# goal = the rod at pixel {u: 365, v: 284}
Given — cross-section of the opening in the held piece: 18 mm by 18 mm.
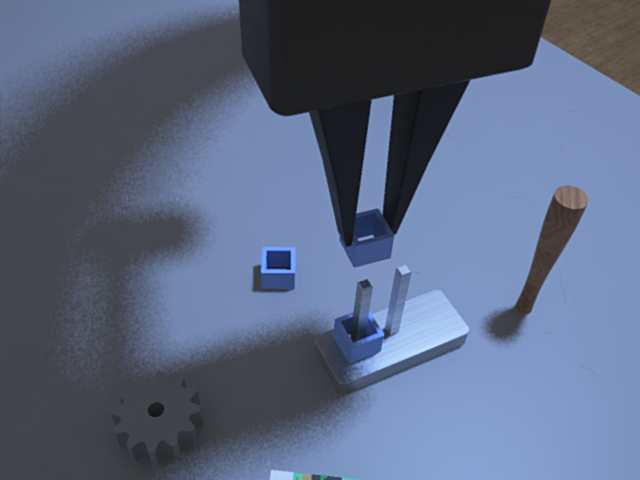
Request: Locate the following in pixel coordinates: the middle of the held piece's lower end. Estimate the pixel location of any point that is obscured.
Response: (364, 248)
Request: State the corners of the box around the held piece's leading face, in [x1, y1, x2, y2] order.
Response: [338, 230, 391, 268]
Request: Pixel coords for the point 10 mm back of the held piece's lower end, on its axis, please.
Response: (366, 237)
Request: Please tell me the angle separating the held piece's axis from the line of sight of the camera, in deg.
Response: 42
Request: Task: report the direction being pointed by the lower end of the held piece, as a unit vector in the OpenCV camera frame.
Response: [-0.02, 0.68, 0.74]
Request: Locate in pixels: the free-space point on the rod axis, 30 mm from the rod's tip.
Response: (369, 251)
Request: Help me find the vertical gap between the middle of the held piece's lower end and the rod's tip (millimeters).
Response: 11
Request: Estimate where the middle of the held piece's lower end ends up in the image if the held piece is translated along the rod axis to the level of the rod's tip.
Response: (363, 260)
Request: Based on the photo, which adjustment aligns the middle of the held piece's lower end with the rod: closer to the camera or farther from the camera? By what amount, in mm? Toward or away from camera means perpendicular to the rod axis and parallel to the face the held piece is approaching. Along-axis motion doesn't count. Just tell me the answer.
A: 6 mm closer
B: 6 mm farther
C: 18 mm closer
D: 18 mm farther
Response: C
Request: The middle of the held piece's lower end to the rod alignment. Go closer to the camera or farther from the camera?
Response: Closer
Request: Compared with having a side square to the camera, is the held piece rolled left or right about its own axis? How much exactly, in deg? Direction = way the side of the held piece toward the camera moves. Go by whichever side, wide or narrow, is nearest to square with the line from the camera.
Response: 27° right
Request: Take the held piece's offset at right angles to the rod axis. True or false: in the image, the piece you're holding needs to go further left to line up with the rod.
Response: False
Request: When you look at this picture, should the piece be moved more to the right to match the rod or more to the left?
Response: right
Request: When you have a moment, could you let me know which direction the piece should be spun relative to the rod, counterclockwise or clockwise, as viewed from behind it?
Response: Counterclockwise
